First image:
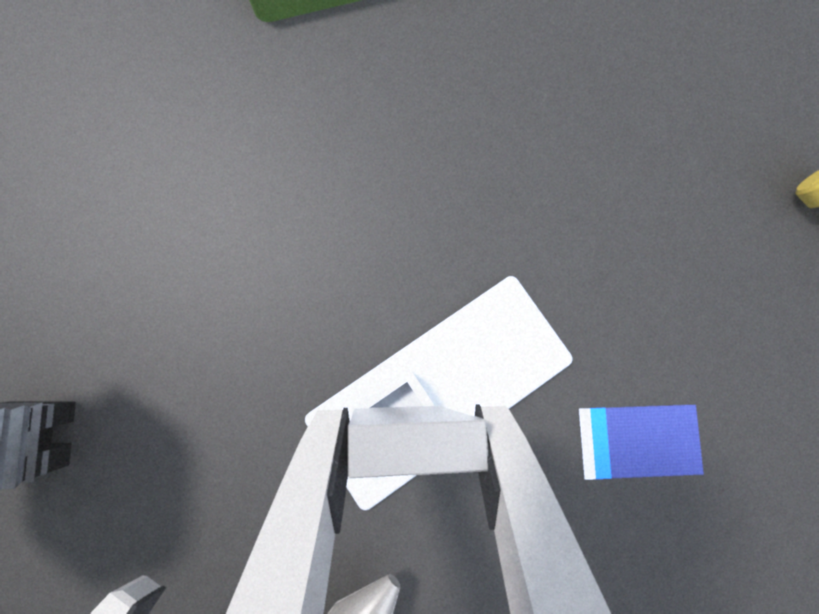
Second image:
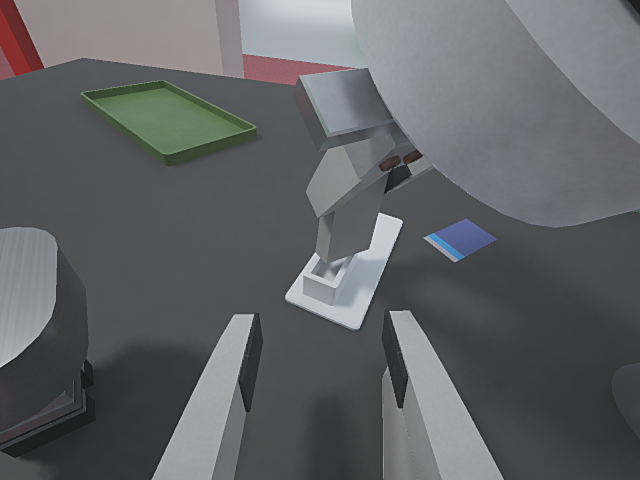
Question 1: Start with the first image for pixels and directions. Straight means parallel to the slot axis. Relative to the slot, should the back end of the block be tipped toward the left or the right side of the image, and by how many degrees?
Toward the left side, 5 degrees

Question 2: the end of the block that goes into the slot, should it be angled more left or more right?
right

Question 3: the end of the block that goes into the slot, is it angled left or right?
left

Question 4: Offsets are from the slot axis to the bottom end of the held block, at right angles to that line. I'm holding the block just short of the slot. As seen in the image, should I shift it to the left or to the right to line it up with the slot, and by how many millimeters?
To the left, 6 mm

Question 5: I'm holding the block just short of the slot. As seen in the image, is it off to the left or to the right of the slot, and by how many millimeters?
To the right, 6 mm

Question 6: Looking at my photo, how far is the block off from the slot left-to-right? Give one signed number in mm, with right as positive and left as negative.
+6 mm

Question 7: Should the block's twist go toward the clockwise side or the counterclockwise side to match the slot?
counterclockwise

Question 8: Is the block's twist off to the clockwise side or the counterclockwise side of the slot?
clockwise

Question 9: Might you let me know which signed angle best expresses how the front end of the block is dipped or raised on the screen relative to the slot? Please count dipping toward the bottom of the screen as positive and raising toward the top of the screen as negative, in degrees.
+4°

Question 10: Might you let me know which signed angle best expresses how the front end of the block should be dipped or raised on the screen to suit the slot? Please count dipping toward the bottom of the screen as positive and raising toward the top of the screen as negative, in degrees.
-4°
